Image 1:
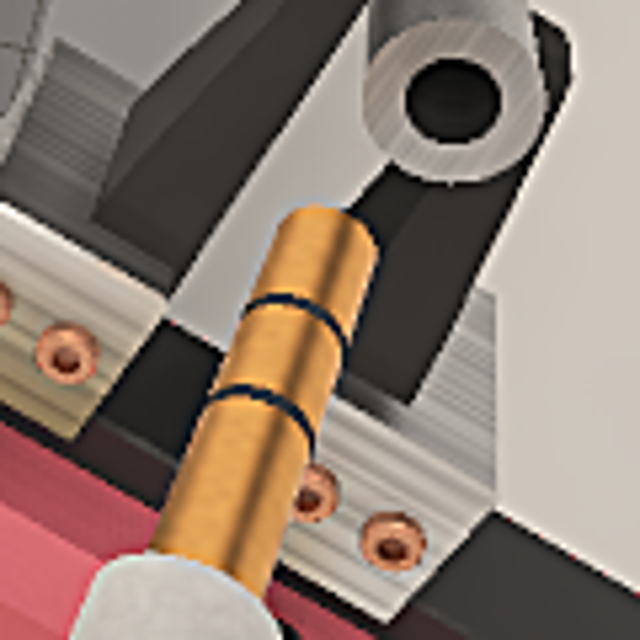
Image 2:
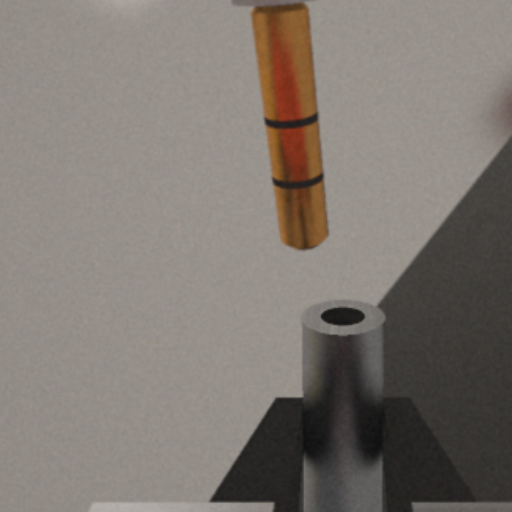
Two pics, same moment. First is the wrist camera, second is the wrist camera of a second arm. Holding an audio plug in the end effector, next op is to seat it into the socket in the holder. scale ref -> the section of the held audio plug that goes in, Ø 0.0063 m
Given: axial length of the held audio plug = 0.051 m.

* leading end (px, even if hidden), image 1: (329, 236)
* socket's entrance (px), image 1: (453, 101)
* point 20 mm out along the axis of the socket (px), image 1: (461, 251)
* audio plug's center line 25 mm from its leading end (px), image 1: (214, 546)
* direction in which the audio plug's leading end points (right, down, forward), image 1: [0.33, -0.51, 0.79]
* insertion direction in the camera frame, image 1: [0.15, -0.35, 0.92]
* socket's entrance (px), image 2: (342, 316)
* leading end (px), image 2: (305, 241)
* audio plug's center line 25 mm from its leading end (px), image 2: (283, 47)
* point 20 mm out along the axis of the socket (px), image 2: (342, 181)
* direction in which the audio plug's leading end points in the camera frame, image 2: [0.07, 0.91, 0.40]
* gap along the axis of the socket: 13 mm
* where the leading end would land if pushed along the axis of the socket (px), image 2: (306, 337)
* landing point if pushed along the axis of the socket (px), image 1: (336, 140)

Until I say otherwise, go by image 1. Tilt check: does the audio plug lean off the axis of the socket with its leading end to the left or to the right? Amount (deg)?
right, 11 degrees

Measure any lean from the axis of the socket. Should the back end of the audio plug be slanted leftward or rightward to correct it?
It should be slanted rightward.

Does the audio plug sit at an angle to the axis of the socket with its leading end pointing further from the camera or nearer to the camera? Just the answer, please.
nearer

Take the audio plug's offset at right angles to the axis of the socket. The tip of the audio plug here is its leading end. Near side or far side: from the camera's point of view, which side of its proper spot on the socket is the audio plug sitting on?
Far side

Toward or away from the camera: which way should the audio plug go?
Toward the camera

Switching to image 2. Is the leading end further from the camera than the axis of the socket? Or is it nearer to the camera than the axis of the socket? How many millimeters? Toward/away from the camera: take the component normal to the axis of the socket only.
nearer, 7 mm

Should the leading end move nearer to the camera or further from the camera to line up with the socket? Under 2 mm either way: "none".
further
